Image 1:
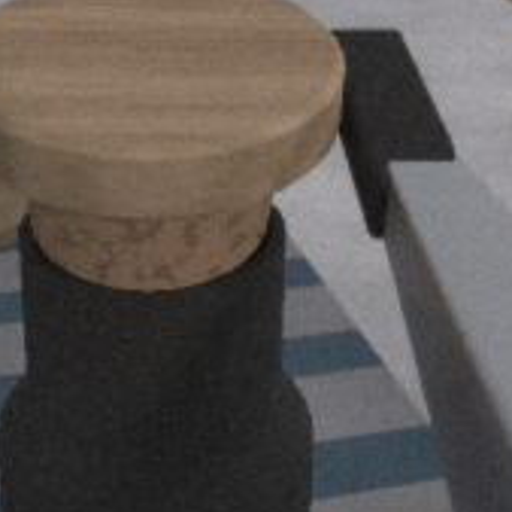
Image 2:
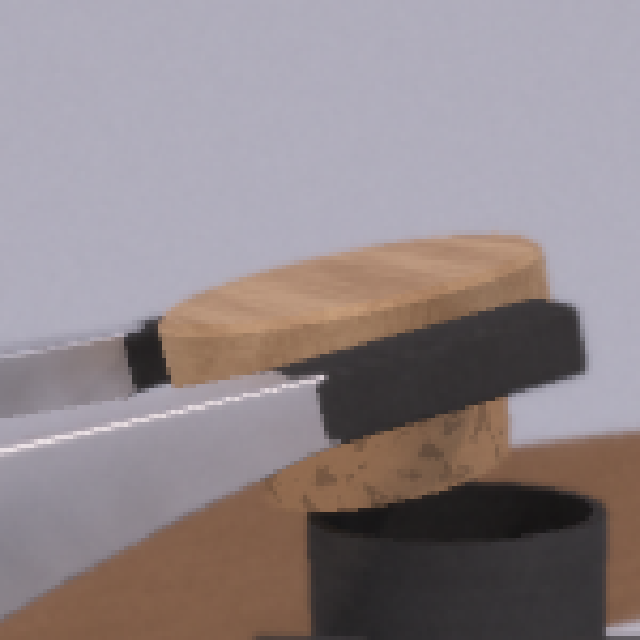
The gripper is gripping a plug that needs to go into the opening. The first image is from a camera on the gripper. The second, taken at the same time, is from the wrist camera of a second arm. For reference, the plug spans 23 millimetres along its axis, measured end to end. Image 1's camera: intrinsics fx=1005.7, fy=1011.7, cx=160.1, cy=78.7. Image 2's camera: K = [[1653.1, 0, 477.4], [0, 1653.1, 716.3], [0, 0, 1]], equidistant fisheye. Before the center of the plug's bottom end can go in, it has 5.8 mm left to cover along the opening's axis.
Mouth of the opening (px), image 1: [152, 223]
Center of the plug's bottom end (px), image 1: [149, 212]
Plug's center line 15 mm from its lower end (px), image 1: [148, 107]
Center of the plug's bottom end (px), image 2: [387, 468]
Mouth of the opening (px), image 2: [456, 509]
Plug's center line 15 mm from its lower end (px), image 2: [362, 345]
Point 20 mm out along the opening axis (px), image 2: [454, 343]
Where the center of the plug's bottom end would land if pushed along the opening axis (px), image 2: [388, 517]
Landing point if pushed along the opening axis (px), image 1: [150, 254]
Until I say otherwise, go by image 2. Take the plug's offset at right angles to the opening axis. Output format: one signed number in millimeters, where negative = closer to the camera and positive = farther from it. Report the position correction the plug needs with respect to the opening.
3.4
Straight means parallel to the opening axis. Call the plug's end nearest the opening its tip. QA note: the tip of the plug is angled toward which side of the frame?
Right
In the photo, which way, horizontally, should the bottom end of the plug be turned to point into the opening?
Left
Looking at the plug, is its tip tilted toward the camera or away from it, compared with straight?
away
